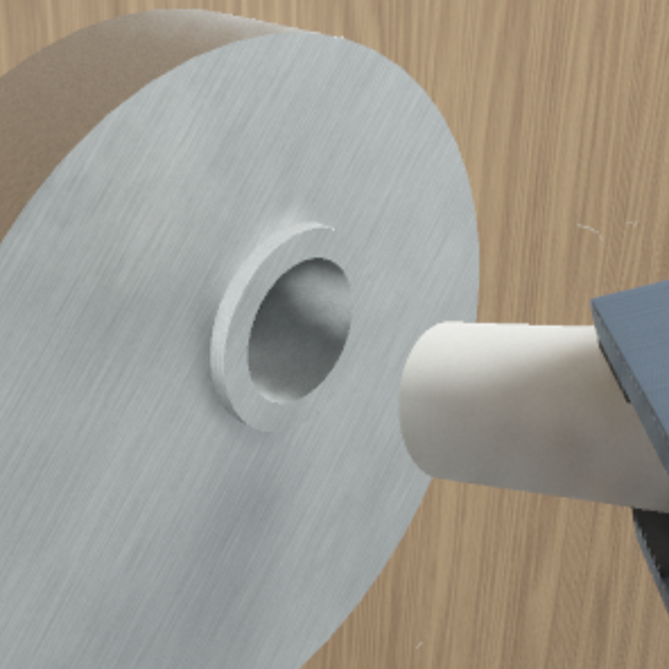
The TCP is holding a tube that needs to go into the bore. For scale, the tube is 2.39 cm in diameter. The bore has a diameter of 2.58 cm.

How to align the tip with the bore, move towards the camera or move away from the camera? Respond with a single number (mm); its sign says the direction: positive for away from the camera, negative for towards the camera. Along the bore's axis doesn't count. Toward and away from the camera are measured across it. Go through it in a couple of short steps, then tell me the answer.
Tip at [448, 400], bore at [302, 331]
Gap along the axis ≈ 30.9 mm
Pushed straight in, it lands at [301, 336]
Its miss has a component of 1.7 px away from the camera
Scale that way ≈ 3.64 px/mm
Offset = 1.7 / 3.64 = 0.5 mm
So: -0.5
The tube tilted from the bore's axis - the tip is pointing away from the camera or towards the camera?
away
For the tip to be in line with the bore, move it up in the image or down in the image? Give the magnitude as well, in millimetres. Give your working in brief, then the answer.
Tip at [448, 400], bore at [302, 331]
Gap along the axis ≈ 30.9 mm
Pushed straight in, it lands at [301, 336]
Its miss has a component of 5.1 px down in the image
Scale that way ≈ 5.92 px/mm
Offset = 5.1 / 5.92 = 0.9 mm
So: up, 0.9 mm
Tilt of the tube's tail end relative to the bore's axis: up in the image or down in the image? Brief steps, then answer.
Tip at [448, 400]
30 mm back along its center line: [626, 416]
If it were straight, that would be at [624, 476]
The difference has a component of 55.9 px up in the image
At about 7.35 px/mm, that's 55.9 / 7.35 = 7.6 mm
Its tail end leans asin(7.6 / 30) = 15° that way, so its tip points down in the image
So: up
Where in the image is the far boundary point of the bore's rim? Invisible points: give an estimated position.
[343, 349]
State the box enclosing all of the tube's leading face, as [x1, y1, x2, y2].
[398, 322, 493, 478]
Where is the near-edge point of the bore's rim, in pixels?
[257, 311]
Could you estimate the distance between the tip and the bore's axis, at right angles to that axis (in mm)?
1.0 mm
